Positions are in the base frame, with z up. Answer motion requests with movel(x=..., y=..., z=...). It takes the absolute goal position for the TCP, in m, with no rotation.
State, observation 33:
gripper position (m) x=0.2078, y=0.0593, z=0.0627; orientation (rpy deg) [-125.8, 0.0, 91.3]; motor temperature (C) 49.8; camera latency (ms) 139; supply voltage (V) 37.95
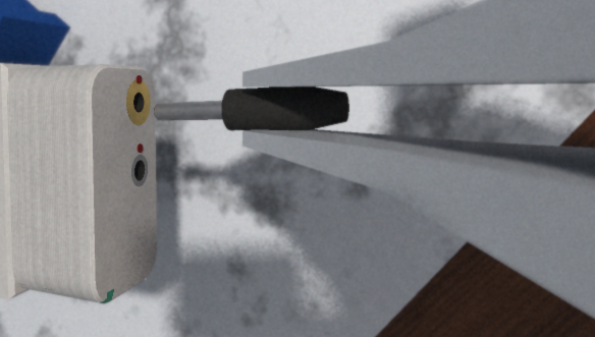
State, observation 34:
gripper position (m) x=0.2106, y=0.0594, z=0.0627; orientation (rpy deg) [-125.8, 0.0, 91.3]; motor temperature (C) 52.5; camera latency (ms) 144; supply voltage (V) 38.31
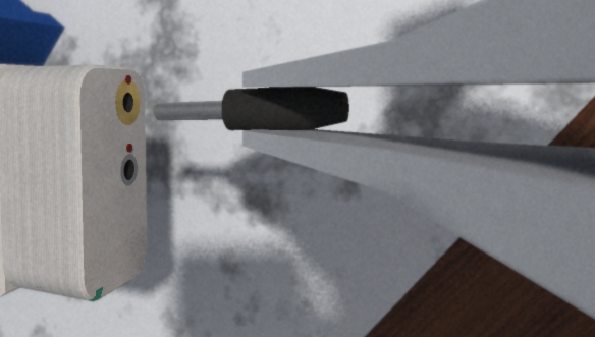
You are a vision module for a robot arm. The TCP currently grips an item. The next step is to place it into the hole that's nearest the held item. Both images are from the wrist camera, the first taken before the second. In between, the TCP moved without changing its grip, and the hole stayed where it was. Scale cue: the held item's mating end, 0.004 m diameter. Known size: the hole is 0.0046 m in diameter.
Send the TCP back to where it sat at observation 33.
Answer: movel(x=0.2078, y=0.0593, z=0.0627)

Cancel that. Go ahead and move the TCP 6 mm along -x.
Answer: movel(x=0.2046, y=0.0594, z=0.0627)
